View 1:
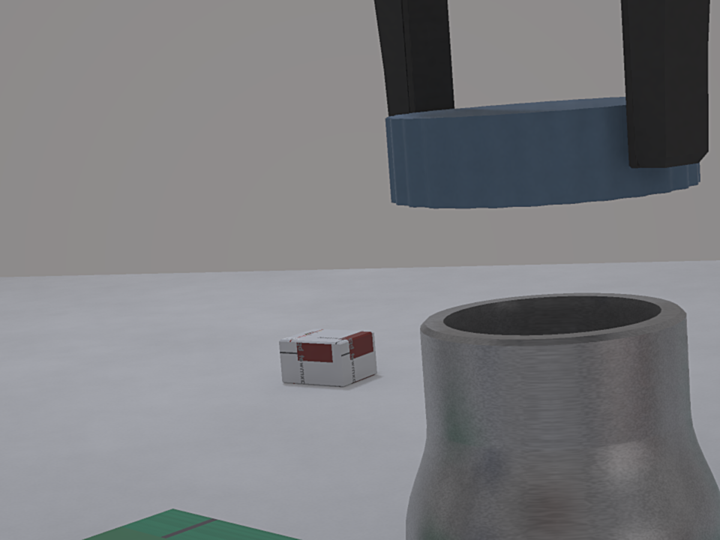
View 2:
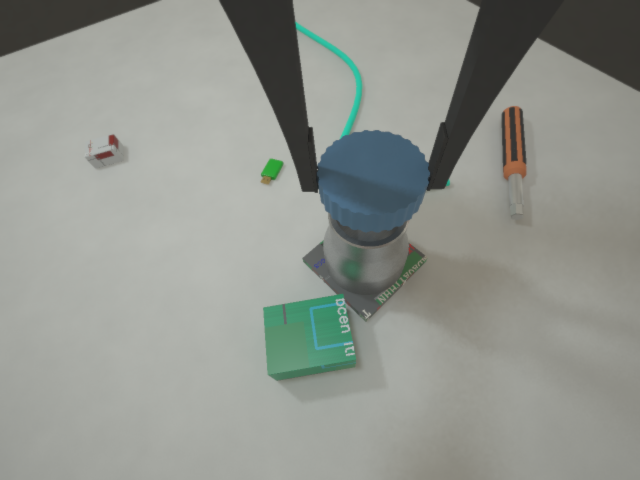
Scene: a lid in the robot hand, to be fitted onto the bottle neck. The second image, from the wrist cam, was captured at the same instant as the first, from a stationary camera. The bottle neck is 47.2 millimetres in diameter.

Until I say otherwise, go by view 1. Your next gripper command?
It's lined up and straight, so guide it straight on.
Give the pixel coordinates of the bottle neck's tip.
(551, 314)
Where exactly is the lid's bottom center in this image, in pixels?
(543, 190)
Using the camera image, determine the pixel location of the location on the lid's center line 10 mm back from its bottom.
(540, 134)
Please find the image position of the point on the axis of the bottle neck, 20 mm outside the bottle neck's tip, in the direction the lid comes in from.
(544, 203)
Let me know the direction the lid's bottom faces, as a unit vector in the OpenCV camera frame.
[0.07, 0.99, 0.13]
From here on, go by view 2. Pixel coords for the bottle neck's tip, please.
(368, 212)
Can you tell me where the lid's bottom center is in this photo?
(370, 188)
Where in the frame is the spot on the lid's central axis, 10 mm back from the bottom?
(371, 175)
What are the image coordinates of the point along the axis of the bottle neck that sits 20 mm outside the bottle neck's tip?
(370, 190)
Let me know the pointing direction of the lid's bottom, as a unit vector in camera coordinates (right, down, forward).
[0.07, 0.50, 0.86]
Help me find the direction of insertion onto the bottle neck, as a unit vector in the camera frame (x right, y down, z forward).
[0.07, 0.50, 0.86]
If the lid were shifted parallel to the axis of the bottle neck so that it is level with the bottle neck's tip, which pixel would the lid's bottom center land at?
(368, 212)
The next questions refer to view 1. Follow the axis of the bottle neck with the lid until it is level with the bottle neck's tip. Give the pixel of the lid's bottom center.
(550, 314)
